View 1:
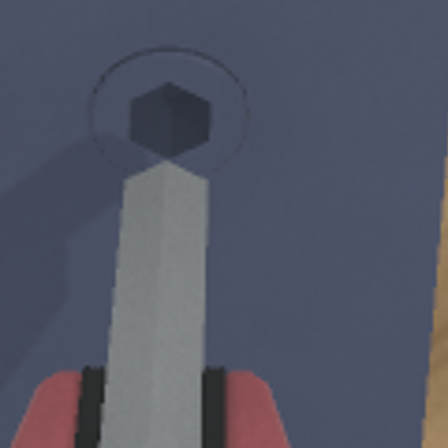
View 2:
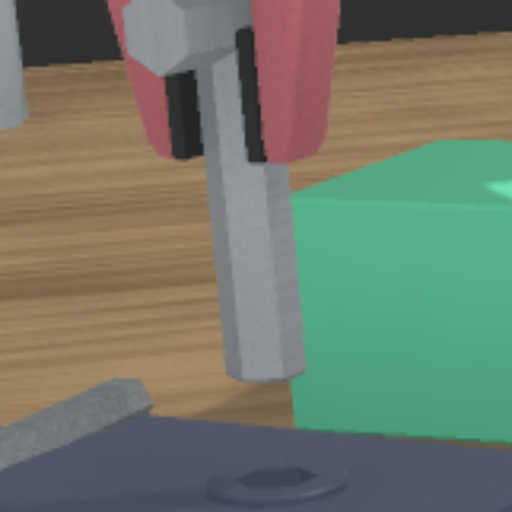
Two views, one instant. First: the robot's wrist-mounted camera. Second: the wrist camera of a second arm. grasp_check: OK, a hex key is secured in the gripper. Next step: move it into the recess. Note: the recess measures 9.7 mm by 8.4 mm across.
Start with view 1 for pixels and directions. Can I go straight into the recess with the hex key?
Yes. It's lined up and straight, so push it straight in.
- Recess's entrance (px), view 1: (169,121)
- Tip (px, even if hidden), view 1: (166,195)
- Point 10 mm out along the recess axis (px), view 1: (165,183)
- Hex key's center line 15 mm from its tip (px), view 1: (159,306)
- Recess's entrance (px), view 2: (275,478)
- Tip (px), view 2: (266,376)
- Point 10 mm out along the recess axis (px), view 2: (267,391)
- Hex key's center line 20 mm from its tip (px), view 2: (249,196)
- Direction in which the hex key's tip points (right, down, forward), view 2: [0.03, 0.92, 0.38]
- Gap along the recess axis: 12 mm
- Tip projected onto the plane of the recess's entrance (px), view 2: (276,478)
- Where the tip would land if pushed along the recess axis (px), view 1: (170,121)
